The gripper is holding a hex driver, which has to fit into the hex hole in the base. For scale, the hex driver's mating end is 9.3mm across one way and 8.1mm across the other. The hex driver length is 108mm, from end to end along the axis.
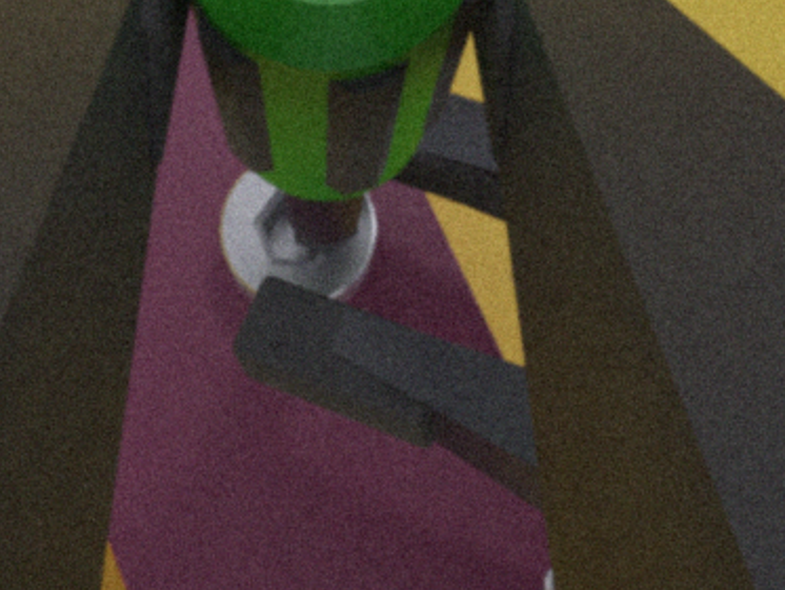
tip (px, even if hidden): [323, 220]
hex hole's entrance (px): [297, 226]
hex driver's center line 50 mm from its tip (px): [325, 133]
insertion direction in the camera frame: [0.00, 0.35, 0.94]
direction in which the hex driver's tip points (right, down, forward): [-0.01, 0.33, 0.94]

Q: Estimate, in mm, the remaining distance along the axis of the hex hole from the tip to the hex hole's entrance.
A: Can't tell exactly from nearly end-on: roughly 0 to 14 mm. A look from the side would settle it.
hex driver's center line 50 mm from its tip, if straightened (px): [319, 123]
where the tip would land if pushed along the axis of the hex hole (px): [323, 224]

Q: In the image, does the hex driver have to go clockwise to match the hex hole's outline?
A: No.

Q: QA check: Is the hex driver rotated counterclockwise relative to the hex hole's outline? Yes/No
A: No

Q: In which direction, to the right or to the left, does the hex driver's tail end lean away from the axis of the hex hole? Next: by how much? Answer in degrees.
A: right, 1 deg

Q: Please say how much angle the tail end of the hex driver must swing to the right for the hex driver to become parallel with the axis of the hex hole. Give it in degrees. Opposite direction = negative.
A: -1

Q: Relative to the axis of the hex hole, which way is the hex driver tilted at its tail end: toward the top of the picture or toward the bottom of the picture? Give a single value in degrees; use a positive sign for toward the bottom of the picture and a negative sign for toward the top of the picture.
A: 1
